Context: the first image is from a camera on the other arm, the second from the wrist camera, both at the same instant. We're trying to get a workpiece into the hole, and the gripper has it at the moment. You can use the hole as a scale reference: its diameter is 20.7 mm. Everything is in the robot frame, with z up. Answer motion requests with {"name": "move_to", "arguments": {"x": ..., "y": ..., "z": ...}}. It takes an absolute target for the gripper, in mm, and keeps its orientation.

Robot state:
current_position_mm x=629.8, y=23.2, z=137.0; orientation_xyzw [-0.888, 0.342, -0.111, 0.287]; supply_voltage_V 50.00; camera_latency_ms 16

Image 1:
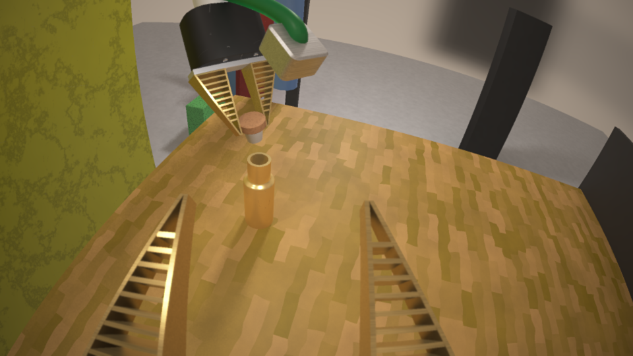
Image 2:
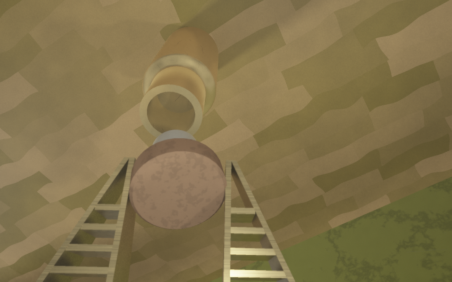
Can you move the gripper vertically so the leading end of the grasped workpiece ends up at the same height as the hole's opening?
{"name": "move_to", "arguments": {"x": 629.8, "y": 23.2, "z": 108.0}}
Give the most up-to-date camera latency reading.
16 ms
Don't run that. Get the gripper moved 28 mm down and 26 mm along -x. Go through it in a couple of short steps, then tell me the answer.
Now at x=629.8, y=23.2, z=137.0
Move by x=-26.0, y=0.0, z=-28.0
x: 629.8 - 26.0 = 603.8
y: 23.2 + 0.0 = 23.2
z: 137.0 - 28.0 = 109.0
Final answer: {"name": "move_to", "arguments": {"x": 603.8, "y": 23.2, "z": 109.0}}
